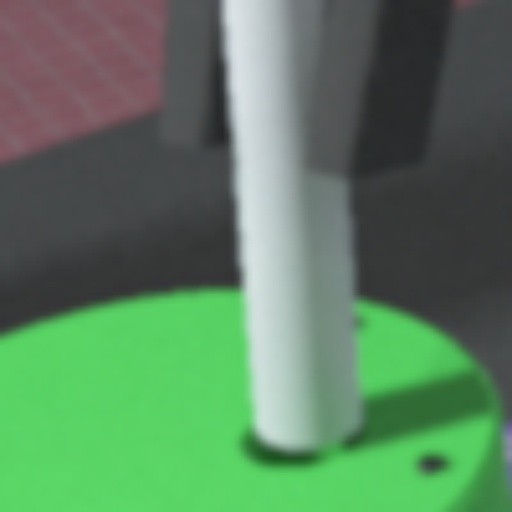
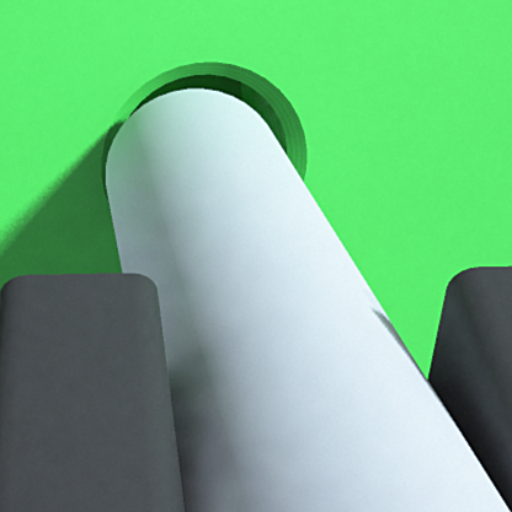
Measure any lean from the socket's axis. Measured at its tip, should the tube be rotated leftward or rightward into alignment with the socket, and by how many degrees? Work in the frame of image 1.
Rightward, 4°
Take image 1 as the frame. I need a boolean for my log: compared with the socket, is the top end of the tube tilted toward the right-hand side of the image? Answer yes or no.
yes
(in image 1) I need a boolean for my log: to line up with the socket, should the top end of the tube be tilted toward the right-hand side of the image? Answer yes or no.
no
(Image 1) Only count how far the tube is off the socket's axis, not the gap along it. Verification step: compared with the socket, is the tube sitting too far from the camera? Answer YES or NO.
NO
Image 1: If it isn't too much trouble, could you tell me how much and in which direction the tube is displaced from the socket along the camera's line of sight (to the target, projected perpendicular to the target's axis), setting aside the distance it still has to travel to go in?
0.8 mm toward the camera
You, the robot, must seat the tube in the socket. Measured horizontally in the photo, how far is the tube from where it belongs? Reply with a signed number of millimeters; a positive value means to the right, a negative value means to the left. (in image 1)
+1.2 mm
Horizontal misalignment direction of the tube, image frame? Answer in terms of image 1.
right
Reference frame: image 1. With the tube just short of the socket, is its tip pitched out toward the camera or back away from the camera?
Back away from the camera
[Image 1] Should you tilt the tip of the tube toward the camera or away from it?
toward
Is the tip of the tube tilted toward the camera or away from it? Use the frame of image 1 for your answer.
away
